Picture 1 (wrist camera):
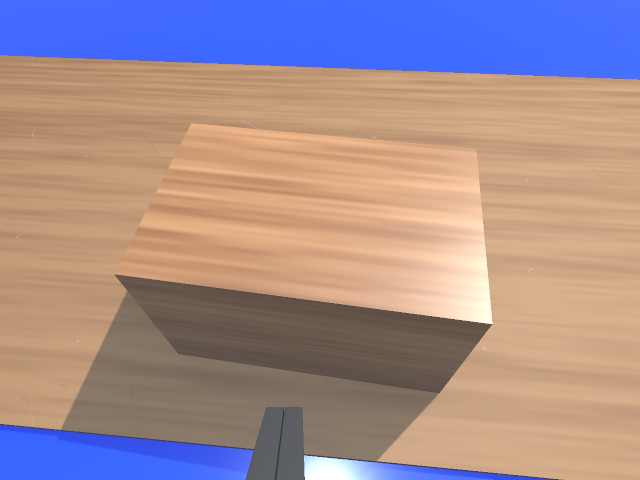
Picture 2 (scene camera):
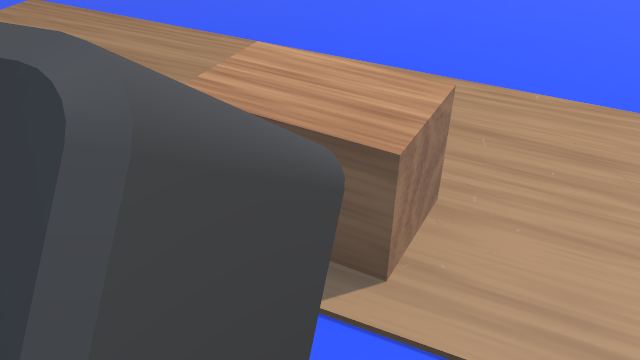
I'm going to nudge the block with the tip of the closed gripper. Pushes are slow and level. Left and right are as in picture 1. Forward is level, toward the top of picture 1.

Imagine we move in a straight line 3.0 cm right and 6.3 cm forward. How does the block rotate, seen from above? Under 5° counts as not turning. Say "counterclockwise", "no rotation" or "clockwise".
counterclockwise

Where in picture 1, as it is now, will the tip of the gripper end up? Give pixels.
[384, 231]

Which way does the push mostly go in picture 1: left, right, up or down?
up

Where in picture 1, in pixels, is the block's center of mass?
[316, 259]

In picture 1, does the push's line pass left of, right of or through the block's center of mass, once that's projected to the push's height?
Right of it
